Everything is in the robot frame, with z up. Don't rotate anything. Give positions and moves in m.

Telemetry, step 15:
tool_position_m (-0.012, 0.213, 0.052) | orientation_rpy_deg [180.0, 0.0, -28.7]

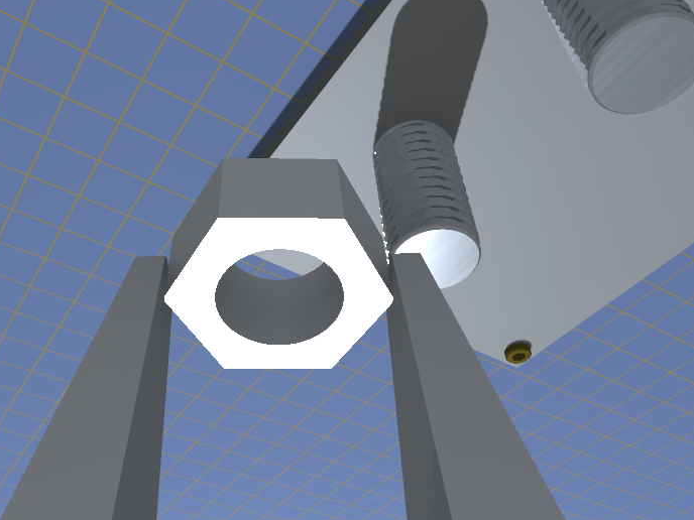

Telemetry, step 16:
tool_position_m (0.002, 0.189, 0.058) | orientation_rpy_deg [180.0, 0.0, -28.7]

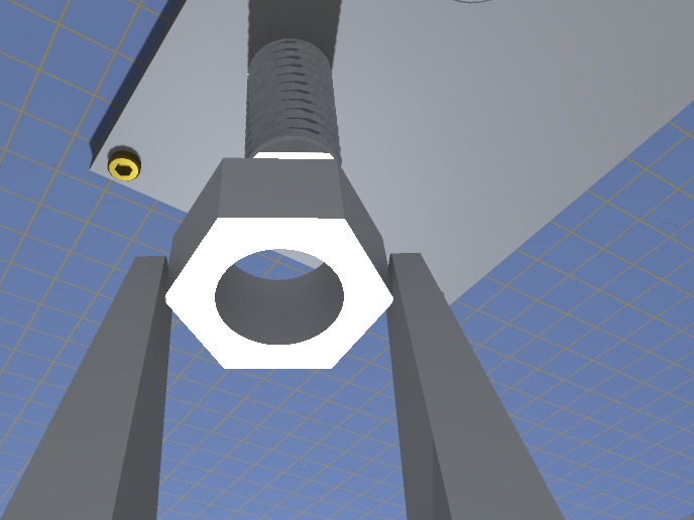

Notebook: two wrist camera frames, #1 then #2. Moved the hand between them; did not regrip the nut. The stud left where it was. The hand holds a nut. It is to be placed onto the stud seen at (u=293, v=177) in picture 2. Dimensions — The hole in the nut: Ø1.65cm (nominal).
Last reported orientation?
[180.0, 0.0, -28.7]
